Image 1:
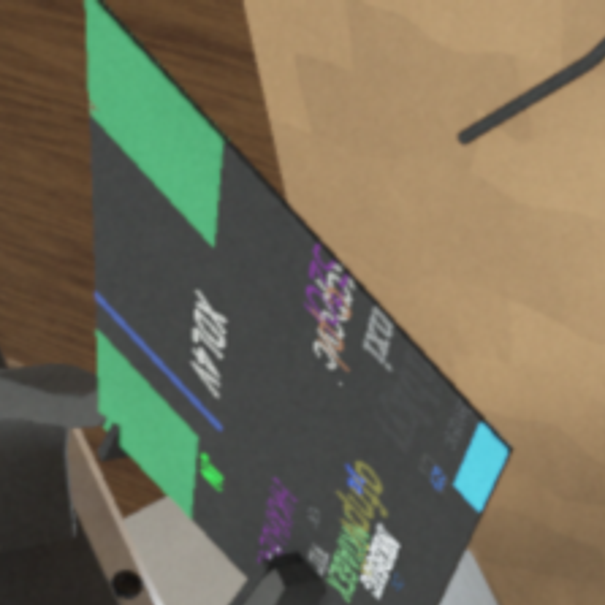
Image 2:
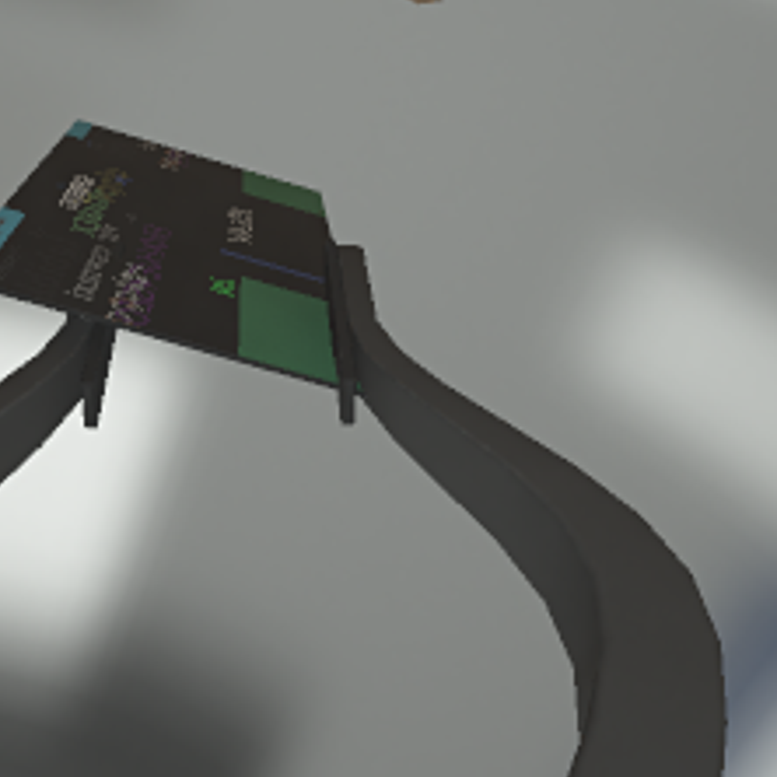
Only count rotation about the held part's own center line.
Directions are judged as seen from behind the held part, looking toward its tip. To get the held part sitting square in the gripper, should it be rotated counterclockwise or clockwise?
Counterclockwise
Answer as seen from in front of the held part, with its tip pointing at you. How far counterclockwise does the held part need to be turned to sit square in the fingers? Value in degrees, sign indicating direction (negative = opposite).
-17
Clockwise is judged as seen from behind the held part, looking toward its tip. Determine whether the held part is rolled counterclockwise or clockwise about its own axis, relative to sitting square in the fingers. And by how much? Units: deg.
Clockwise, 17°
